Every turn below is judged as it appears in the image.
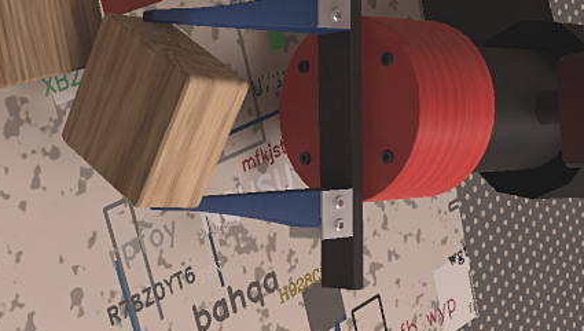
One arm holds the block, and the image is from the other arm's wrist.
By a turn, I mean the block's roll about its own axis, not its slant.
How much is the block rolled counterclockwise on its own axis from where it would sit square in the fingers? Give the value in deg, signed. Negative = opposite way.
-31
